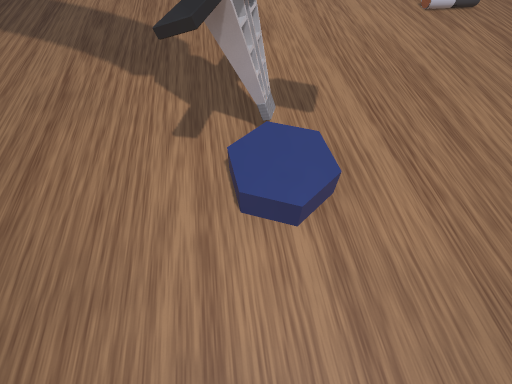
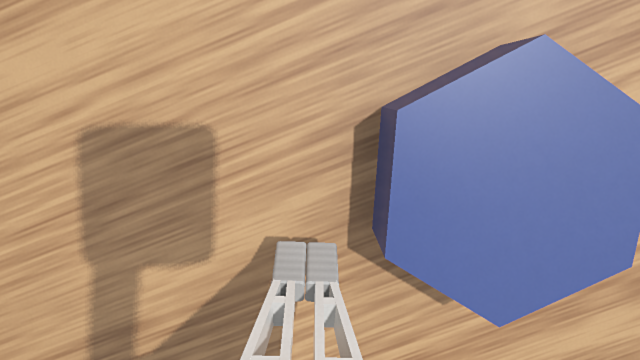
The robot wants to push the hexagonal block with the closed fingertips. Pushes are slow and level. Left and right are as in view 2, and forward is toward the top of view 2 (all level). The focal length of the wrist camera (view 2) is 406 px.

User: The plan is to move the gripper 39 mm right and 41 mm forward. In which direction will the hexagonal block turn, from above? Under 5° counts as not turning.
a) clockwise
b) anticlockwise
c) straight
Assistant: a

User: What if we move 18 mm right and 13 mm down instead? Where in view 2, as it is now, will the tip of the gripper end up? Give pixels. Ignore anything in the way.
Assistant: (362, 235)

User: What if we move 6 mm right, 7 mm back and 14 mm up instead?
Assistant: (329, 298)
